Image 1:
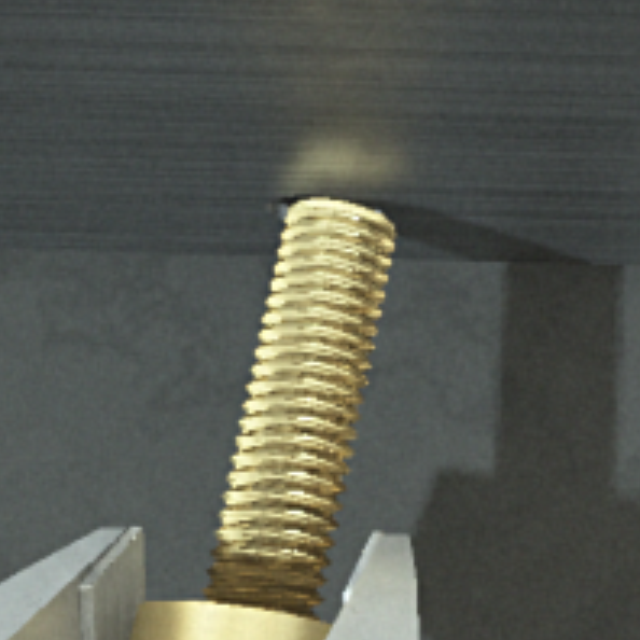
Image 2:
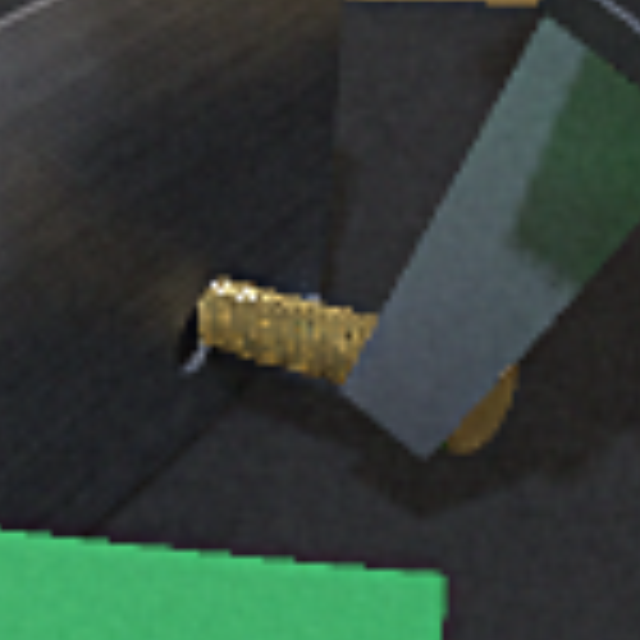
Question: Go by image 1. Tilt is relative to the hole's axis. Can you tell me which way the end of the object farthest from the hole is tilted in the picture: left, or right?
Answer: Left

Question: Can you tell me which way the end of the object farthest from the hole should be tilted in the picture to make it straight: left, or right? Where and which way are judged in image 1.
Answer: Right

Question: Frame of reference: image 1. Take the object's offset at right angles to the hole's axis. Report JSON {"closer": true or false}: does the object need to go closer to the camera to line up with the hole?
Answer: {"closer": false}

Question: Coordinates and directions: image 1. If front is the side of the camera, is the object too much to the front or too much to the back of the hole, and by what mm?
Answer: Too much to the front, 5.2 mm.

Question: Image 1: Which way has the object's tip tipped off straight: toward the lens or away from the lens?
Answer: Away from the lens, by 6.3°.

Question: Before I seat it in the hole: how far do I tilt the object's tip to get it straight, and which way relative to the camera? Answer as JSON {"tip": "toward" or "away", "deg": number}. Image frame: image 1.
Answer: {"tip": "toward", "deg": 6.3}

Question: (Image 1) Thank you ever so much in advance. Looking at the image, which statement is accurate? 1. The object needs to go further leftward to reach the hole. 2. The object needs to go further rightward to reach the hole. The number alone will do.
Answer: 1

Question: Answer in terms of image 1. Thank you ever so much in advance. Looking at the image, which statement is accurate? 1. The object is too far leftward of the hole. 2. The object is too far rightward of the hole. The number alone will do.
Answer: 2
